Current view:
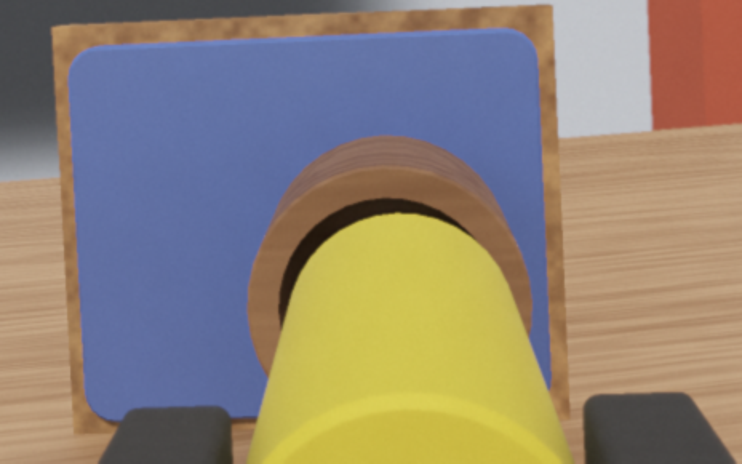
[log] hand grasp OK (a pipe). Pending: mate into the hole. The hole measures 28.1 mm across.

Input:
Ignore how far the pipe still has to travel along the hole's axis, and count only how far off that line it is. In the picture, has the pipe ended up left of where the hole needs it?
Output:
No
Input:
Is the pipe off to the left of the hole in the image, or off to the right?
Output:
It's off to the right.
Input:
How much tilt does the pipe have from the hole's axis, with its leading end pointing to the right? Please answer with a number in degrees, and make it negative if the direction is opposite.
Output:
0
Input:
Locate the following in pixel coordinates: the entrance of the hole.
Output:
(389, 308)
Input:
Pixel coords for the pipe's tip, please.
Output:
(401, 327)
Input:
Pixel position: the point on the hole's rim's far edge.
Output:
(392, 417)
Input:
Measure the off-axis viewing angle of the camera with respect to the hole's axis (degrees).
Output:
18
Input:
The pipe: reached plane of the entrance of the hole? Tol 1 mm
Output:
No
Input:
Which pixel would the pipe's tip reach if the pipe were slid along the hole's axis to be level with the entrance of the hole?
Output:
(400, 307)
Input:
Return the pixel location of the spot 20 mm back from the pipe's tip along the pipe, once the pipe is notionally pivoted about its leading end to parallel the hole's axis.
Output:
(404, 396)
